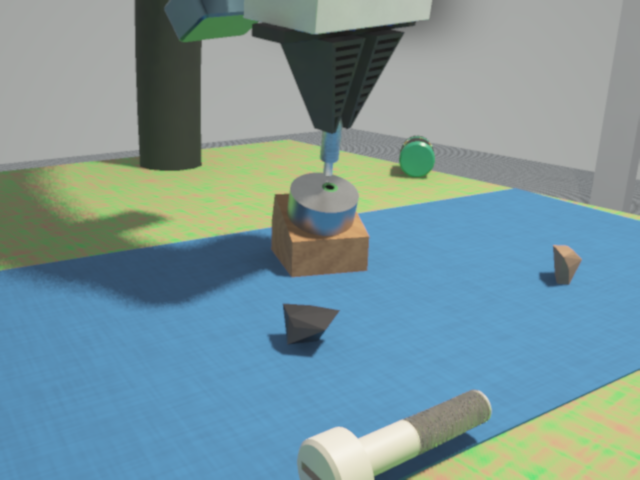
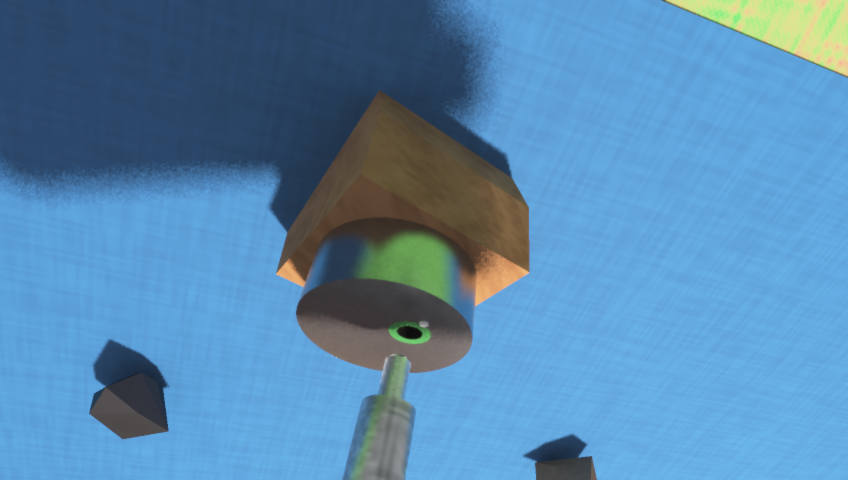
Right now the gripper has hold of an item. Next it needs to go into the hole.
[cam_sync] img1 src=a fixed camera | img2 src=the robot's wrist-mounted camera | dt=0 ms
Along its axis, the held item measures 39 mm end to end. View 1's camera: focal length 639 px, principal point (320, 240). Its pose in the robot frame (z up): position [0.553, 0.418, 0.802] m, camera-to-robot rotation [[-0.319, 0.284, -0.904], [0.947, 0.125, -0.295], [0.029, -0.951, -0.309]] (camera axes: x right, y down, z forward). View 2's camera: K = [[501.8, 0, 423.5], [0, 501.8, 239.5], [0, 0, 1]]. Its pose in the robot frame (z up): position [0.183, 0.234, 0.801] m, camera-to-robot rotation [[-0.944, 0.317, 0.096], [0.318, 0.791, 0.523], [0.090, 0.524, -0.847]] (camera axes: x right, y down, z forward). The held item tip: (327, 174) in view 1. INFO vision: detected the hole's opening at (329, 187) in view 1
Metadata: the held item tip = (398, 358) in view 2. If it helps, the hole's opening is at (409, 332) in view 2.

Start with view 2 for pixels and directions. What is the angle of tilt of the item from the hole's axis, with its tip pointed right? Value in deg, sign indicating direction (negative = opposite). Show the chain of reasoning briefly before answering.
Tip at (398, 358)
20 mm back along its center line: (379, 454)
If it were straight, that would be at (381, 456)
The difference has a component of 2.8 px left
At about 5.42 px/mm, that's 2.8 / 5.42 = 0.5 mm
Its rear end leans asin(0.5 / 20) = 1° that way, so its tip points right
=> 1

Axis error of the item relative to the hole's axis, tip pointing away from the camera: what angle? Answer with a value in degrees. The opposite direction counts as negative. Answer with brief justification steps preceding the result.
If it were straight, the item would be seen about 63° from end-on
It's seen about 60° from end-on
Its rear end leans 63 - 60 = 3° toward the camera, so its tip points away from the camera
=> 3

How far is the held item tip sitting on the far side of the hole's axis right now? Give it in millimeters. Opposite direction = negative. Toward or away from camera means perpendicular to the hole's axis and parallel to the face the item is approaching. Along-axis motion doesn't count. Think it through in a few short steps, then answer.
View 2: tip at (398, 358), hole at (409, 332)
View 1: tip at (327, 174), hole at (329, 187)
Let g be the gap along the axis, d the offset away from view 2's camera, and s the offset to the right in view 2
s ≈ -1.4 mm
In view 2 it looks 5.8 mm out along the axis: 0.87 g + 0.5 d = 5.8
In view 1 it looks 6.8 mm out along the axis: 0.84 g - 0.35 d + 0.42 s = 6.8
Solving: g = 7.9 mm, d = -2.1 mm
=> -2.1
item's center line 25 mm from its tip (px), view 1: (331, 136)
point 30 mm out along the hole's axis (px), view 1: (337, 142)
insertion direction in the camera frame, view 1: [-0.14, 0.77, 0.62]
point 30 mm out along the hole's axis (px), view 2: (386, 473)
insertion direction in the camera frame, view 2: [0.13, -0.75, 0.65]
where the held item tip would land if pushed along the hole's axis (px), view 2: (404, 326)
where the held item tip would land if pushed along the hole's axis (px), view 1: (325, 186)
